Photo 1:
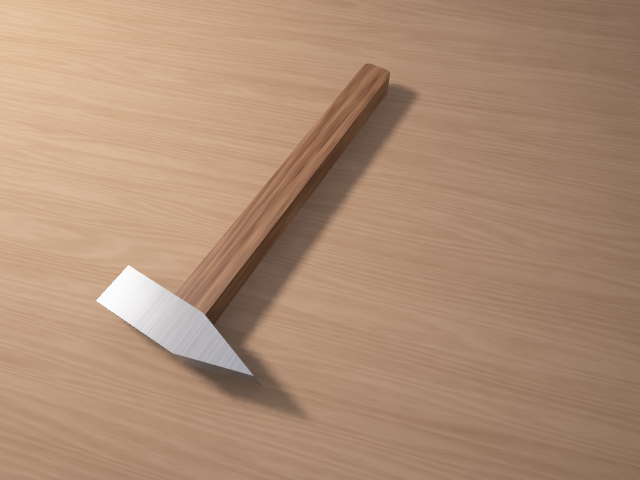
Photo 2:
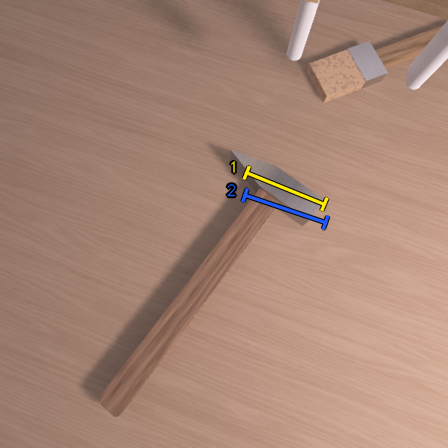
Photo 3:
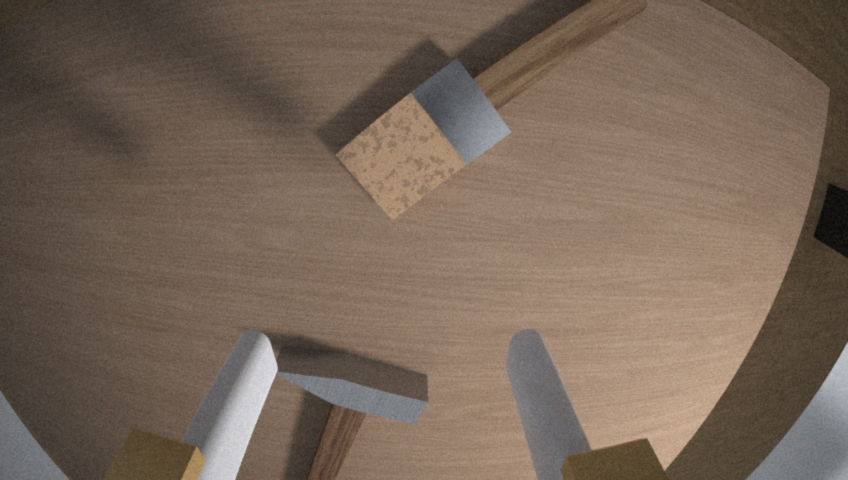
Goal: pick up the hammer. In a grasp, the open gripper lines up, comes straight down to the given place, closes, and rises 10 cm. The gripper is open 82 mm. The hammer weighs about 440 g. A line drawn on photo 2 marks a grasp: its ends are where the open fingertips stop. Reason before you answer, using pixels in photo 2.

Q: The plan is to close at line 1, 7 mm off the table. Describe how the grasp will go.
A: Open fingertips: [246, 172] and [324, 204]
Way in: a finger hits the hammer at [242, 153].
Answer: A finger hits the hammer on the way in.
